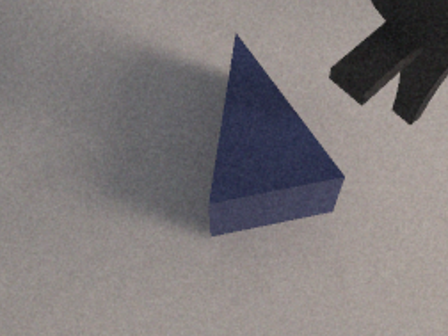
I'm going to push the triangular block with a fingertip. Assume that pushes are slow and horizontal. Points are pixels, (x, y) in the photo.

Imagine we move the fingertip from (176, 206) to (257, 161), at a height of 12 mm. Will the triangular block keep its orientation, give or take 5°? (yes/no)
no
